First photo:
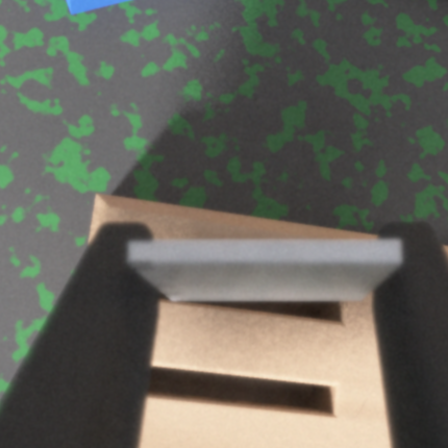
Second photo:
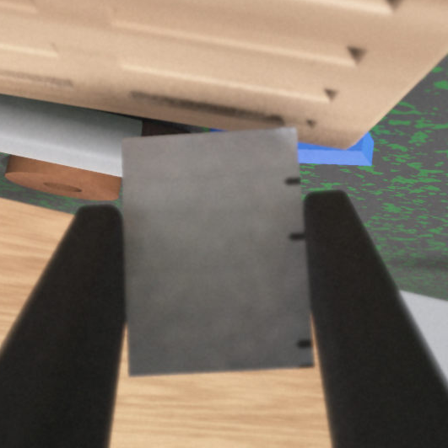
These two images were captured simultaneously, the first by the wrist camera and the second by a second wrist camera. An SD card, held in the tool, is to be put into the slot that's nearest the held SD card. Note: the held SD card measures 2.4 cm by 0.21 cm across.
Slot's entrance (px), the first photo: x=251, y=296
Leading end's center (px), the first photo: x=266, y=292
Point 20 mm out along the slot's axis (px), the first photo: x=285, y=282
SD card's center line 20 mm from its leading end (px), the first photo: x=265, y=270
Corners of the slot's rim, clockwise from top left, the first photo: x=156, y=270, x=345, y=295, x=343, y=322, x=152, y=297
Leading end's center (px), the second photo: x=208, y=134
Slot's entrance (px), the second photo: x=221, y=110
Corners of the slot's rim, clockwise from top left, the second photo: x=129, y=91, x=314, y=121, x=309, y=129, x=131, y=99
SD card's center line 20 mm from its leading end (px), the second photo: x=216, y=279
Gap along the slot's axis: 3.5 mm
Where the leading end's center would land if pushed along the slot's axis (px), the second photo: x=212, y=110
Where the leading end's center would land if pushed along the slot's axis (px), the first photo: x=261, y=294

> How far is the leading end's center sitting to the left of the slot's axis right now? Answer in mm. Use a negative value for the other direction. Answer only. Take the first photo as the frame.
-1.3

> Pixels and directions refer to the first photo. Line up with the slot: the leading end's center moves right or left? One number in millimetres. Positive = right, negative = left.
-1.3

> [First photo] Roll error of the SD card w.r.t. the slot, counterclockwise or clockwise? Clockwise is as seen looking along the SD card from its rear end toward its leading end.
Counterclockwise

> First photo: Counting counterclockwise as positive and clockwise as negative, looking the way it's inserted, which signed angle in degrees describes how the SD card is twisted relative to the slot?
6.3°

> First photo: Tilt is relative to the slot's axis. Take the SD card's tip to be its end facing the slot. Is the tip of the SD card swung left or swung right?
It's swung right.

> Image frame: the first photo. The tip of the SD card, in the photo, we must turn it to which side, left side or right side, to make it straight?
left

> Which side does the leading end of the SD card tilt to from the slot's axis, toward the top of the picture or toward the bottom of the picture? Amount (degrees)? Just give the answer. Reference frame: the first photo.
1.6° down

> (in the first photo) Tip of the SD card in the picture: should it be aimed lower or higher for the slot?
higher

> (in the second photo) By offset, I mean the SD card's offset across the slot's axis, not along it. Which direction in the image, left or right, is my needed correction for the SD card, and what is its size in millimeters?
Right, 1.3 mm
